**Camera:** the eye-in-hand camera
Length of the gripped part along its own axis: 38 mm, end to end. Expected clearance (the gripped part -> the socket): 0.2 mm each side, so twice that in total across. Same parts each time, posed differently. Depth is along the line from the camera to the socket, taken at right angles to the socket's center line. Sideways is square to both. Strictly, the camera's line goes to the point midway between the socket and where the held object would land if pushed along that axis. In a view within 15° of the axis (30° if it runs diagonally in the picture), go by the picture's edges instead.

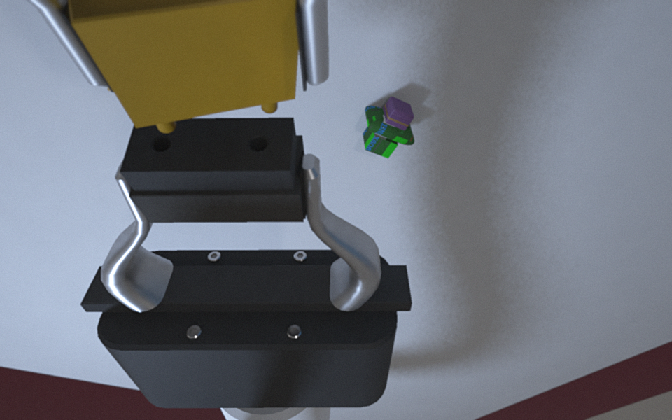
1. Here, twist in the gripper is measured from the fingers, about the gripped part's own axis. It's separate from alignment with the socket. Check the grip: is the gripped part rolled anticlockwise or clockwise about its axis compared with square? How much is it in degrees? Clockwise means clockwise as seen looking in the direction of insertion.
16.6° anticlockwise

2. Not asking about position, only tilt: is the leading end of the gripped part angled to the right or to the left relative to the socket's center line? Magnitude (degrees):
3.1° left
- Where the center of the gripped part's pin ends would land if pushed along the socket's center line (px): (225, 133)
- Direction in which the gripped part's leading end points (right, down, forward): [-0.13, 0.33, 0.94]

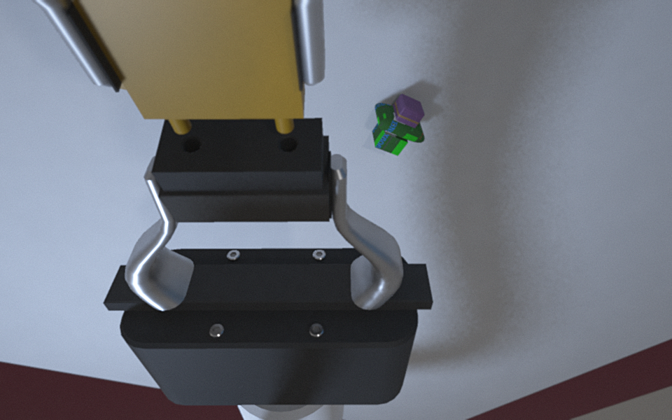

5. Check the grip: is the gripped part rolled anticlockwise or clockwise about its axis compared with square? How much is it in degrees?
0.0°

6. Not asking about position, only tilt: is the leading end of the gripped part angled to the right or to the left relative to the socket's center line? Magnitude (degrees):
0.0°
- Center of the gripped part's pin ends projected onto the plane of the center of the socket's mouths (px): (239, 144)
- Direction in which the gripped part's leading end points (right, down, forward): [0.01, 0.48, 0.88]

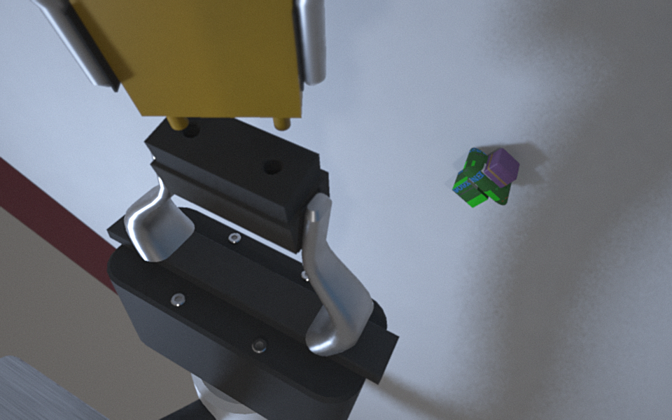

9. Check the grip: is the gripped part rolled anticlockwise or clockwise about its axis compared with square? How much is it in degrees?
0.0°

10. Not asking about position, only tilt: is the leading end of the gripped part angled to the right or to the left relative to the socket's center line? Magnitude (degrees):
0.8° left
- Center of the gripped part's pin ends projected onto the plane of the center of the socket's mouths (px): (236, 139)
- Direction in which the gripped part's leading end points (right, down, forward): [-0.02, 0.43, 0.90]

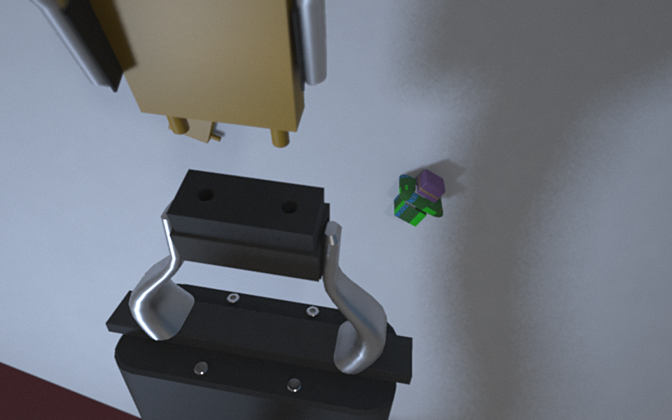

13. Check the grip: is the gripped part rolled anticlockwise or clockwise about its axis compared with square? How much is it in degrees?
9.5° clockwise

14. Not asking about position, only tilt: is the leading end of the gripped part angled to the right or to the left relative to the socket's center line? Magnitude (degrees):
0.1° right
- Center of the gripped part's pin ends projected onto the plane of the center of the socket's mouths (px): (247, 200)
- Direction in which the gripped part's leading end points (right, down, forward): [-0.01, 0.59, 0.81]

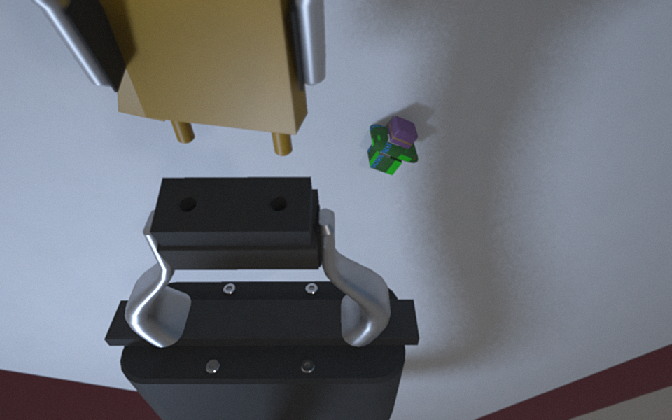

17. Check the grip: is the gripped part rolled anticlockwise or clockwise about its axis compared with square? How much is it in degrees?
14.0° clockwise

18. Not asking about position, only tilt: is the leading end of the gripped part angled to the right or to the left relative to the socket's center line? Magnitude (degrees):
5.4° left
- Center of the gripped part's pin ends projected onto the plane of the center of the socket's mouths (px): (249, 189)
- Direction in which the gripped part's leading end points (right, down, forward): [0.04, 0.71, 0.70]

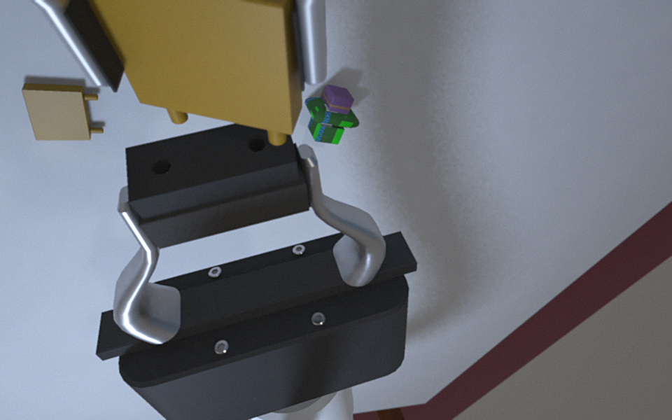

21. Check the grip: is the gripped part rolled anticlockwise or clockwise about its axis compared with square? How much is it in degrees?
13.0° clockwise

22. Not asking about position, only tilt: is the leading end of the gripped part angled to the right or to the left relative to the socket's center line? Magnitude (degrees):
3.0° left
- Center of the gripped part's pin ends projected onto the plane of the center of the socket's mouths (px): (236, 150)
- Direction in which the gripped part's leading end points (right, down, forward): [-0.04, 0.50, 0.87]

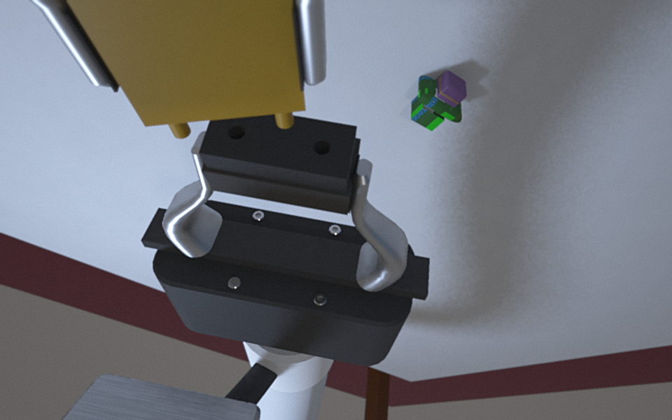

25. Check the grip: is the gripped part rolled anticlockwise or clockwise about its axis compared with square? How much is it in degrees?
6.9° anticlockwise
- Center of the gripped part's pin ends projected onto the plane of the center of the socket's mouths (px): (246, 158)
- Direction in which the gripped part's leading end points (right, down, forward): [0.01, 0.48, 0.88]

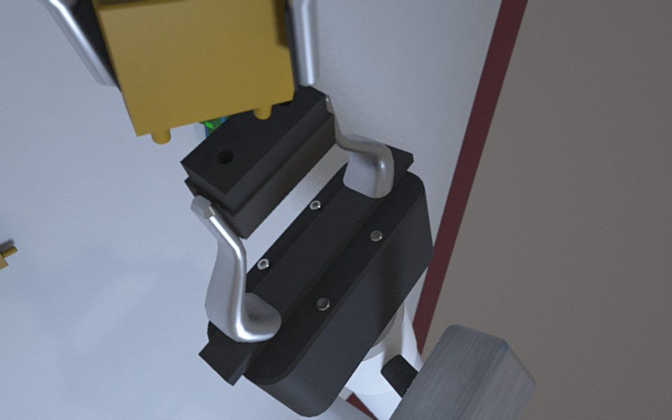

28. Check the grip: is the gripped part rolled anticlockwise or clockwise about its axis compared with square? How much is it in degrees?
27.7° anticlockwise

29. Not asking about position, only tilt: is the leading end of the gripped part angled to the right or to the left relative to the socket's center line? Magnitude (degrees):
13.7° left
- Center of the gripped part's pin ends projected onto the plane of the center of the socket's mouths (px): (227, 156)
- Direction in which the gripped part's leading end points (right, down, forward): [-0.23, 0.45, 0.86]
